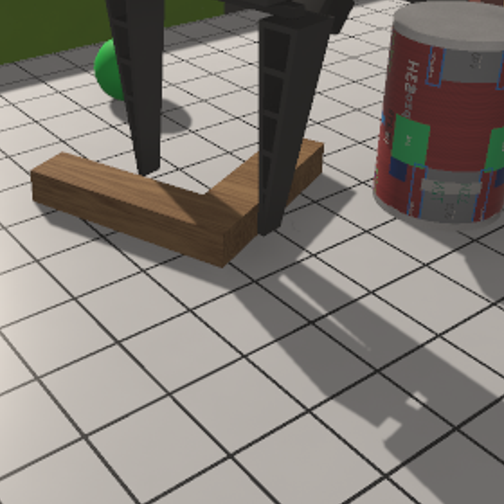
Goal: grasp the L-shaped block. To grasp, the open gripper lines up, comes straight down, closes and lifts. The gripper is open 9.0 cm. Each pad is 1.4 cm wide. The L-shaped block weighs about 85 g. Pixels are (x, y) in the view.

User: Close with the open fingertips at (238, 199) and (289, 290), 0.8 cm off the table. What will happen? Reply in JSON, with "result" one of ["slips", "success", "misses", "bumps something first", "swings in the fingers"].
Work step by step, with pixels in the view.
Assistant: Way in: a finger hits the L-shaped block at (249, 175).
Answer: {"result": "bumps something first"}
